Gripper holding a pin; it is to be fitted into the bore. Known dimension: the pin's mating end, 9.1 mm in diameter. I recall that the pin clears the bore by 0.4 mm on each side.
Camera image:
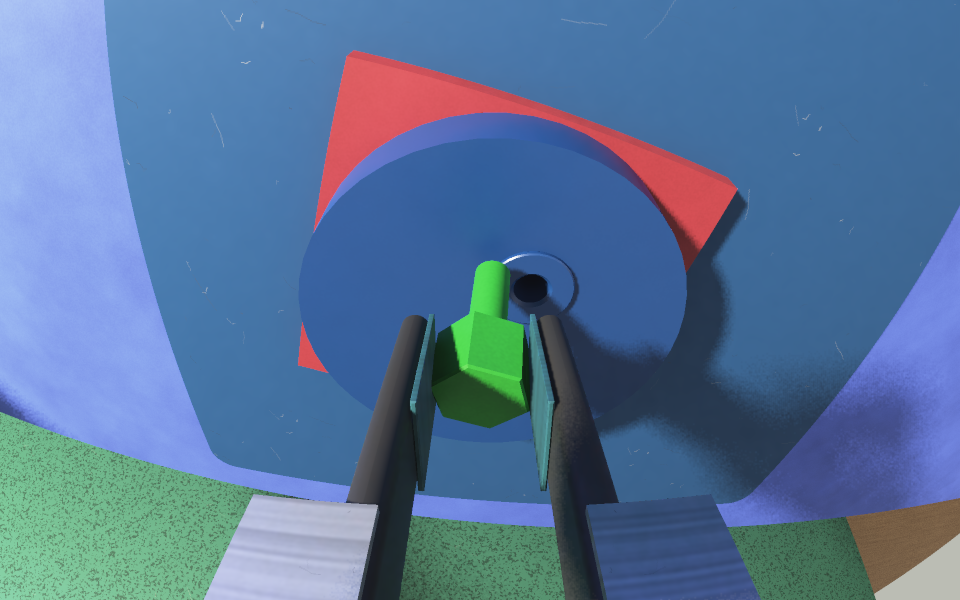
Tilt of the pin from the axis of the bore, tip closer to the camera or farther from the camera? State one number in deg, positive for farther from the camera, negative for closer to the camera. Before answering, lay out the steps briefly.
If it were straight, the pin would be seen about 36° from end-on
It's seen about 40° from end-on
Its back end leans 40 - 36 = 4° farther from the camera, so its tip points closer to the camera
Answer: -4
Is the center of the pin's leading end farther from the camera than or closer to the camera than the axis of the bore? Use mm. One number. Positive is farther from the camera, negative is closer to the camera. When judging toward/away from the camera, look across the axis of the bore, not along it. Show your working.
Tip at (492, 274), bore at (531, 291)
Gap along the axis ≈ 4.6 mm
Pushed straight in, it lands at (492, 264)
Its miss has a component of 29.7 px closer to the camera
Scale that way ≈ 2.97 px/mm
Offset = 29.7 / 2.97 = 10.0 mm
Answer: -10.0
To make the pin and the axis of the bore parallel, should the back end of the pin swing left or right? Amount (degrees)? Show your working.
Tip at (492, 274)
30 mm back along its center line: (483, 362)
If it were straight, that would be at (494, 357)
The difference has a component of 11.7 px left
At about 4.66 px/mm, that's 11.7 / 4.66 = 2.5 mm
Its back end leans asin(2.5 / 30) = 5° that way, so its tip points right
Answer: right, 5 deg
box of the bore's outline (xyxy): [513, 276, 548, 304]
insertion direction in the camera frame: [0.00, -0.63, 0.78]
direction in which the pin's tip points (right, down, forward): [0.08, -0.67, 0.74]
